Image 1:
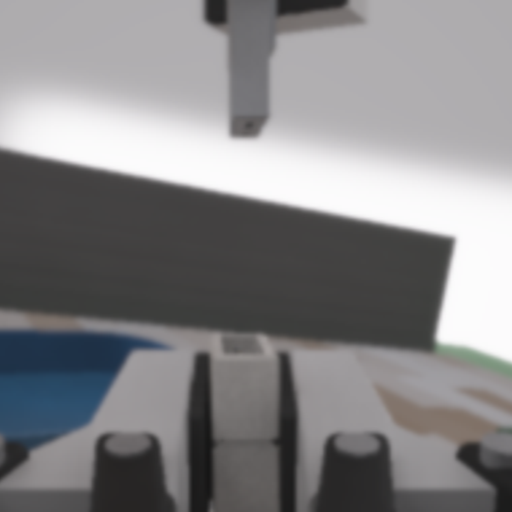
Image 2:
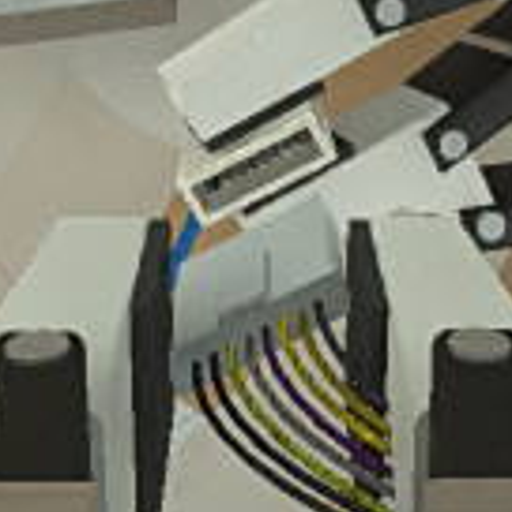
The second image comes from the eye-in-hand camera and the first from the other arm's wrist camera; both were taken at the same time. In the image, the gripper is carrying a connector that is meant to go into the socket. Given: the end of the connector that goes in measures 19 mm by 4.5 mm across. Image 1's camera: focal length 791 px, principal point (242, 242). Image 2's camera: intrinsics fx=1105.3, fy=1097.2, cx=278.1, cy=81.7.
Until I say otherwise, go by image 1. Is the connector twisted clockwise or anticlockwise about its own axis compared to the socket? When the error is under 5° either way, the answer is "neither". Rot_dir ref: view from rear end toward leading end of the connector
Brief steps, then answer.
Across its leading end, its midline runs from (231, 129) to (264, 129)
Matched to the socket, that would run from (231, 129) to (264, 129)
So it's rolled about 0°
Answer: neither
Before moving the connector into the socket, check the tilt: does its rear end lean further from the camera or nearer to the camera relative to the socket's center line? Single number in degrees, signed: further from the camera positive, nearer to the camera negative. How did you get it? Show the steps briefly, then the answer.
If it were straight, the connector would be seen about 98° from end-on
It's seen about 98° from end-on
Its rear end leans 98 - 98 = 0°
Answer: 0
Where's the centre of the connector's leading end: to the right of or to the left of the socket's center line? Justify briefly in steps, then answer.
Leading end at (247, 129), socket at (240, 343)
Gap along the axis ≈ 29.2 mm
Pushed straight in, it lands at (250, 344)
Its miss has a component of 9.5 px to the right
Scale that way ≈ 7.34 px/mm
Offset = 9.5 / 7.34 = 1.3 mm
Answer: Right
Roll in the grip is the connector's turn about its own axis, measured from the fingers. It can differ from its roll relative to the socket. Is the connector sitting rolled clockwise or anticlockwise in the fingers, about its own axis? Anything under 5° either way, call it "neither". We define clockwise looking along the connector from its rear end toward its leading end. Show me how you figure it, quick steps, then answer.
Across its leading end, its midline runs from (231, 129) to (264, 129)
Square in the fingers, that would run from (232, 130) to (262, 128)
So it's rolled about 29° anticlockwise
Answer: Anticlockwise
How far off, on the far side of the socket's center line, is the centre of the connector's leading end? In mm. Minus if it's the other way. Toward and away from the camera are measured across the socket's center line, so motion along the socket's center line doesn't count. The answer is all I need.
-0.8
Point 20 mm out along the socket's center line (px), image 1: (239, 197)
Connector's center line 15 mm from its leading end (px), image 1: (246, 18)
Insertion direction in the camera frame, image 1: [0.01, 1.00, 0.01]
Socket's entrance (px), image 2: (256, 171)
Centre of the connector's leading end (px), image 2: (257, 243)
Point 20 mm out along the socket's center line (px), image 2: (256, 224)
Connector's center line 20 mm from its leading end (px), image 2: (257, 321)
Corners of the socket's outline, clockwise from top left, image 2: (189, 187), (307, 125), (324, 155), (206, 216)
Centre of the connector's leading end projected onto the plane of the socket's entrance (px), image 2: (257, 162)
